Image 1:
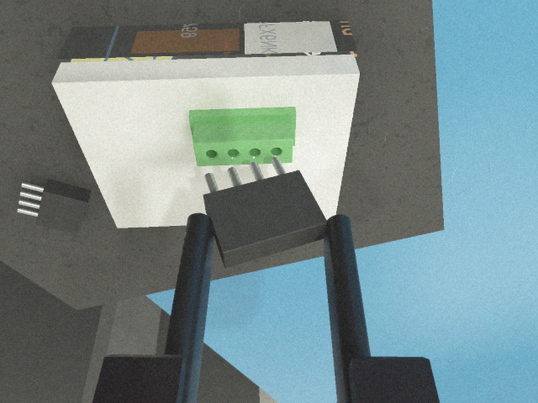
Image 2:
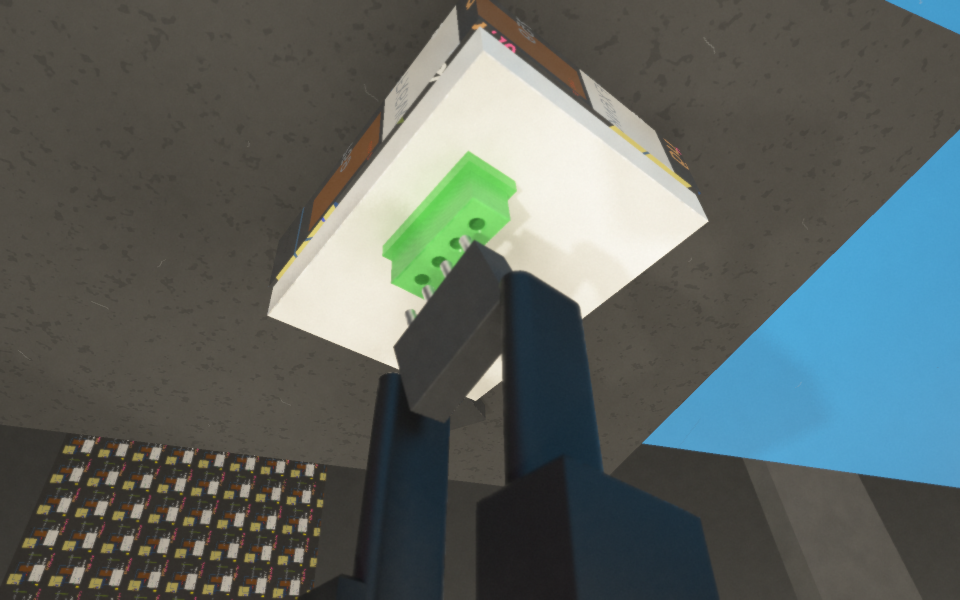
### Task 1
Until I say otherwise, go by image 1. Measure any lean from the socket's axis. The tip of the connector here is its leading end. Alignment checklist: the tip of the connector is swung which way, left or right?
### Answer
left
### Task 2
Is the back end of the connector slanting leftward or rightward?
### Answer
It slants rightward.
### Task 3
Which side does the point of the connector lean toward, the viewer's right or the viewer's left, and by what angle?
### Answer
The viewer's left, 17°
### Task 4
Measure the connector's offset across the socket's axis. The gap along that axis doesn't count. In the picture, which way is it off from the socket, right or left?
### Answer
left
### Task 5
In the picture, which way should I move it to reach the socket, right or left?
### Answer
right
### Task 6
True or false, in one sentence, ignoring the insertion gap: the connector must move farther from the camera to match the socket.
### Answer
True, it must move farther from the camera.
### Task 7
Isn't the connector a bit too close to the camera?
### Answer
Yes
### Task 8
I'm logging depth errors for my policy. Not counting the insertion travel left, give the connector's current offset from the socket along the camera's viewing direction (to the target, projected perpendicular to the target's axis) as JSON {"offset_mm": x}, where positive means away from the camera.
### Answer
{"offset_mm": -4}
